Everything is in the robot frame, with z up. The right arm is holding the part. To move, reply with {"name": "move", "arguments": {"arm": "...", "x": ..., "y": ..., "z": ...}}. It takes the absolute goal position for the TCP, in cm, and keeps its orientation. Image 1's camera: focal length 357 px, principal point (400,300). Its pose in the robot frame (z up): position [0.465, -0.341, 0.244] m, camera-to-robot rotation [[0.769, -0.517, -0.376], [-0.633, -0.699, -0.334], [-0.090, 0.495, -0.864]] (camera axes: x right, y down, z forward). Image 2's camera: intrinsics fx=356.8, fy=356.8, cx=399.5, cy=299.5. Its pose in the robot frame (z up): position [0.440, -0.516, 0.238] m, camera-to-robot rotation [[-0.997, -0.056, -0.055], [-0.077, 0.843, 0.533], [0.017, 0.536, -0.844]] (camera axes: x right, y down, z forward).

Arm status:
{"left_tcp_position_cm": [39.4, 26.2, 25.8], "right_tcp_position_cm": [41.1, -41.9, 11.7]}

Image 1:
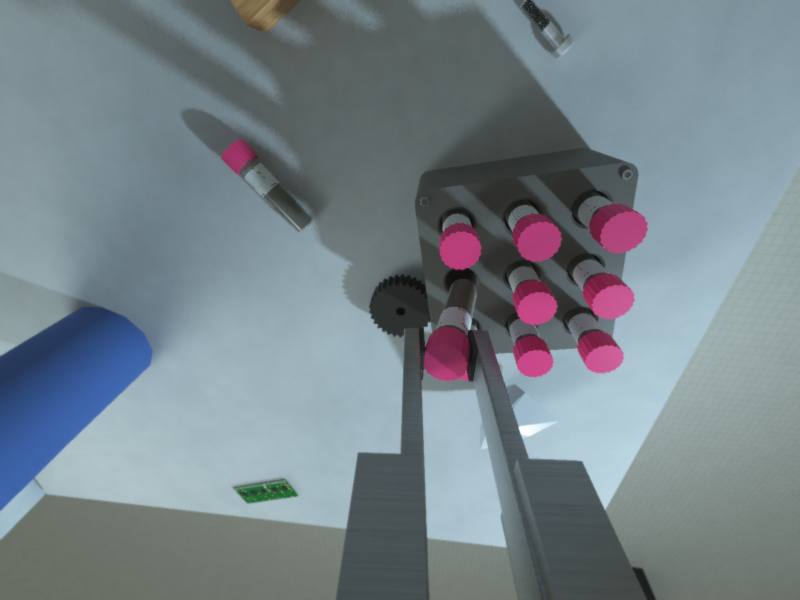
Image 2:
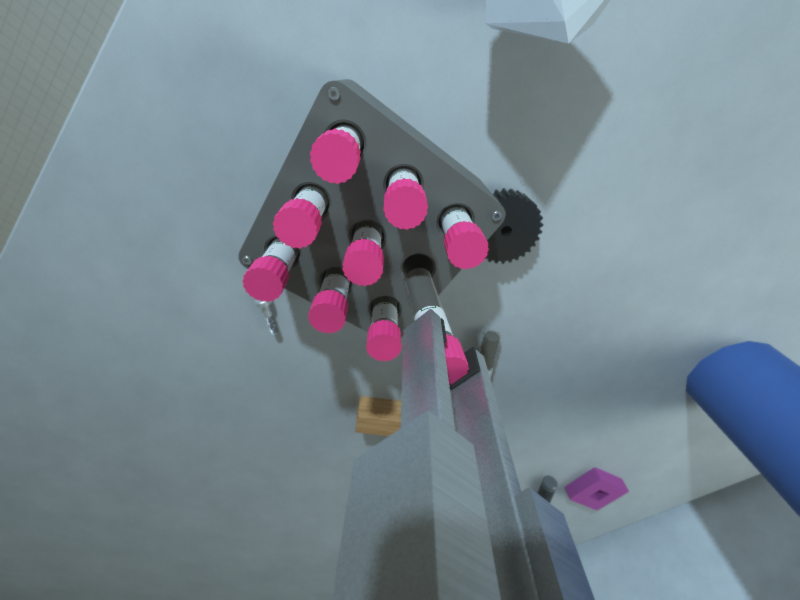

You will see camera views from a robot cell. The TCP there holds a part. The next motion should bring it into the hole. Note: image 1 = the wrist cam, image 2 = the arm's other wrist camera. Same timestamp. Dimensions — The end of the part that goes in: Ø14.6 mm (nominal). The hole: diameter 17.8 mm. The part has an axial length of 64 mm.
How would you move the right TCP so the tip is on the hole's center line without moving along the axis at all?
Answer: {"name": "move", "arguments": {"arm": "right", "x": 41.0, "y": -41.9, "z": 11.7}}

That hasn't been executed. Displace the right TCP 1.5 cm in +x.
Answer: {"name": "move", "arguments": {"arm": "right", "x": 42.6, "y": -41.9, "z": 11.7}}
